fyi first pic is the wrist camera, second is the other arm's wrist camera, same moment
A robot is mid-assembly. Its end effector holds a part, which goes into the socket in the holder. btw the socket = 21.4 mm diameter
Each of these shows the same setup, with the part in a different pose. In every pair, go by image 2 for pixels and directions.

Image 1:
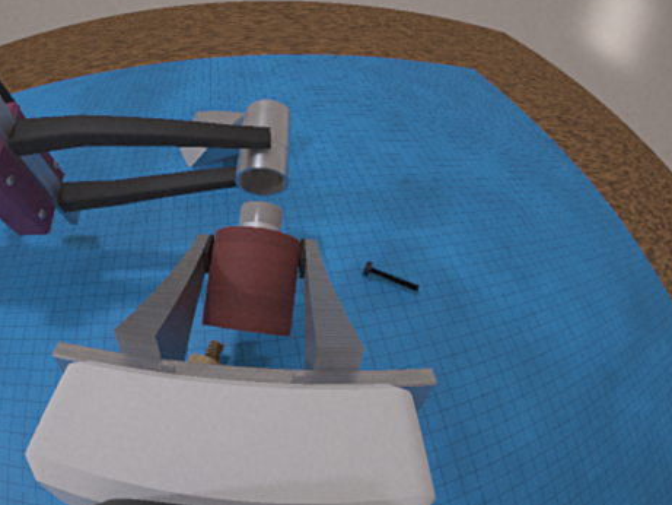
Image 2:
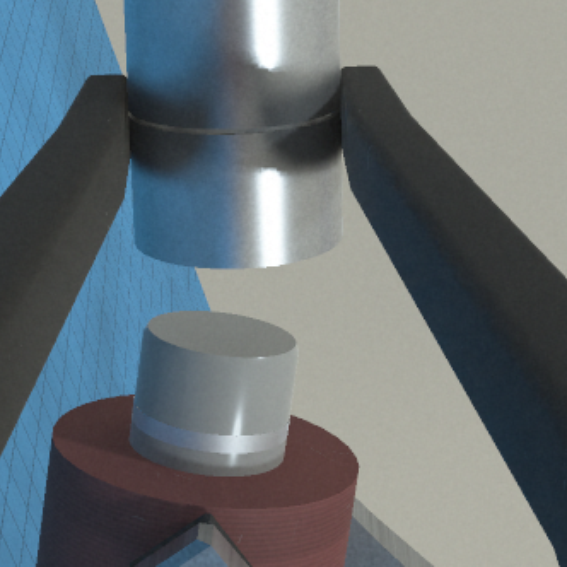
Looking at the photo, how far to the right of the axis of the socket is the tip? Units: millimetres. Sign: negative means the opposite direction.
-2.3
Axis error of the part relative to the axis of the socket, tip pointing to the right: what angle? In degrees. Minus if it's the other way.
9
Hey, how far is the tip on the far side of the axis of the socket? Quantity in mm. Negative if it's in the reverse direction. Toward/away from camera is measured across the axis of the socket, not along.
1.2
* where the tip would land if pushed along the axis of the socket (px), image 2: (219, 233)
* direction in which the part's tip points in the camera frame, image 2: [0.14, -0.98, -0.15]

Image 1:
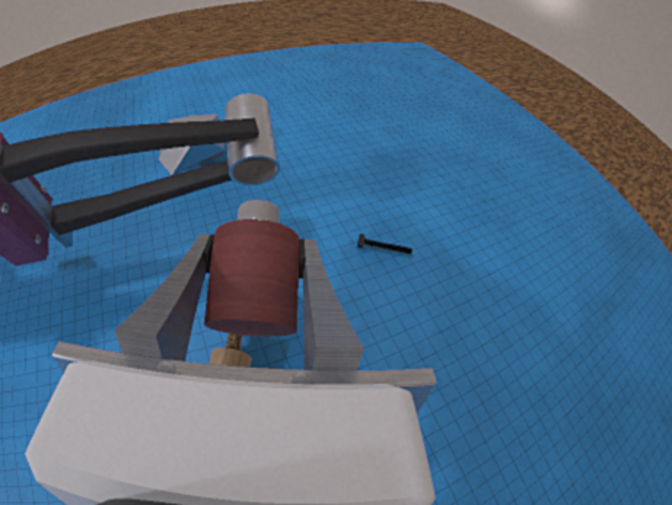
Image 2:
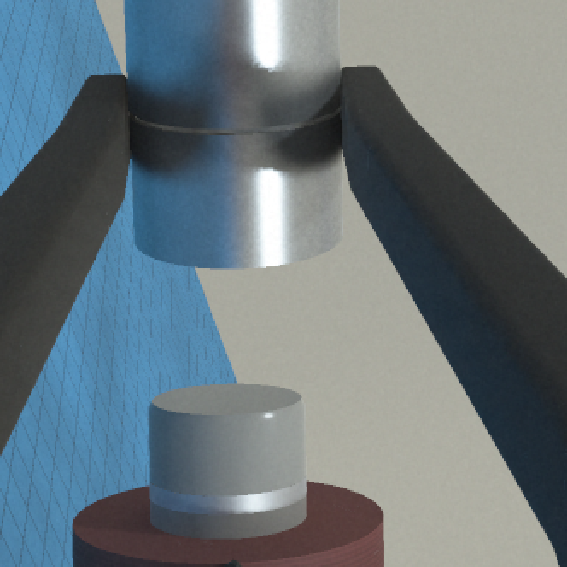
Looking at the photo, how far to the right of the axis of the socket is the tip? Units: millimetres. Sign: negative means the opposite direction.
-2.0
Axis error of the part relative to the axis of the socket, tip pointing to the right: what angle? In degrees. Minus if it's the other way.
1
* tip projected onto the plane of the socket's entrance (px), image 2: (221, 236)
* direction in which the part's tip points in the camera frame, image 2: [-0.01, -1.00, -0.04]

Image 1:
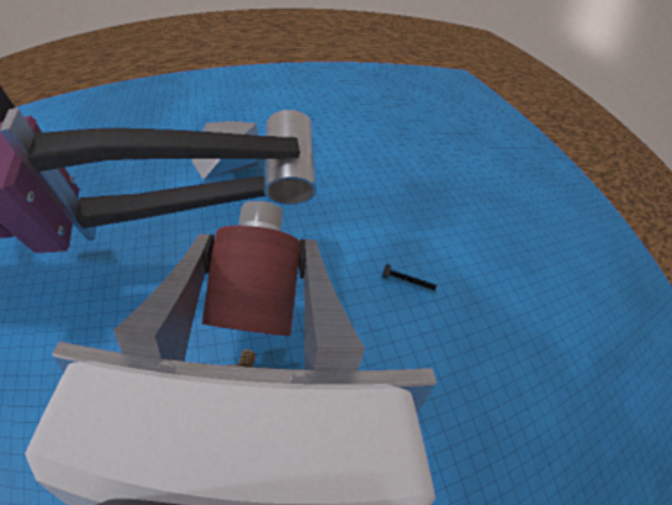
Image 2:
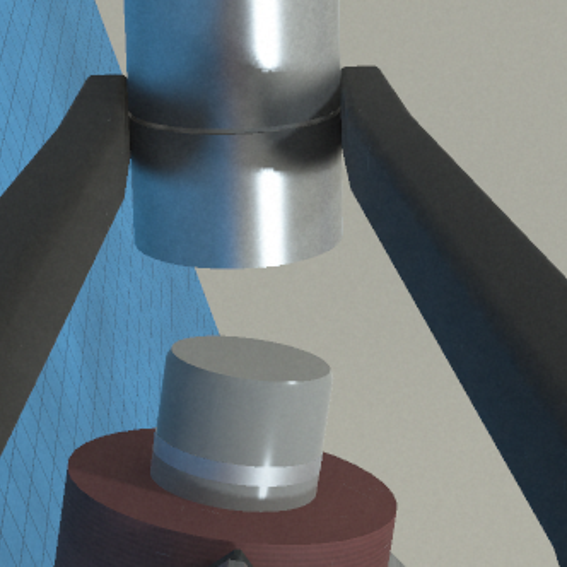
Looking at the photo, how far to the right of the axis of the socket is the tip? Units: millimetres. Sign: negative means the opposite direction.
1.0
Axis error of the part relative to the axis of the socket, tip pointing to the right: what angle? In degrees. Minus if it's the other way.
10
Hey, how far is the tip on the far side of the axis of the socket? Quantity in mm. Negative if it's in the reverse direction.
-12.7
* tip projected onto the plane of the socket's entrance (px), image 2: (248, 270)
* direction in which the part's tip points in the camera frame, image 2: [0.14, -0.98, -0.10]

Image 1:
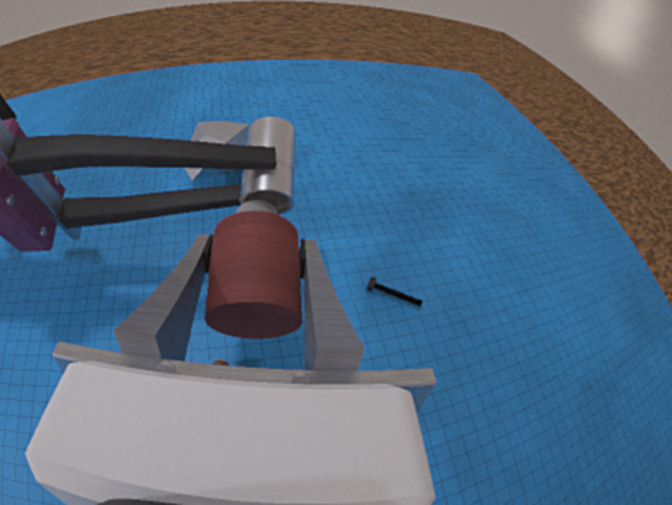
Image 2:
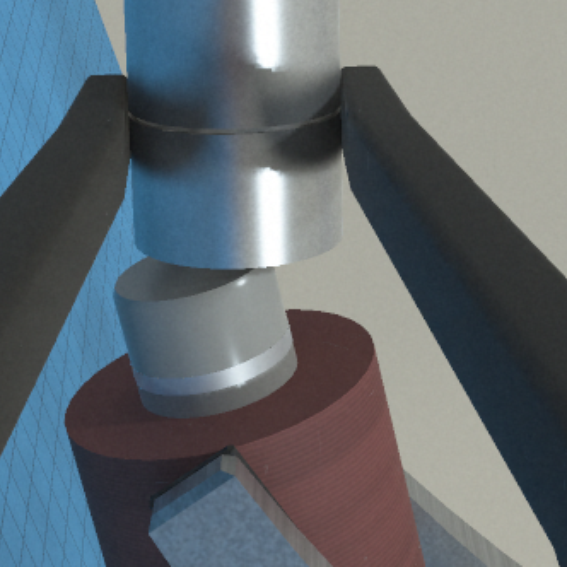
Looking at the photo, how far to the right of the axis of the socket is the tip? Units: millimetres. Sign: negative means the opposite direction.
-5.7
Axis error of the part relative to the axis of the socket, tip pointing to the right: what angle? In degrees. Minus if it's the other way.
-12
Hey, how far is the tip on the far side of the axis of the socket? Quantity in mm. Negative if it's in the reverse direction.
-4.1
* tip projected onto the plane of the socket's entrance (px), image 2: (189, 248)
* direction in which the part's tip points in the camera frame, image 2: [-0.22, -0.94, -0.27]
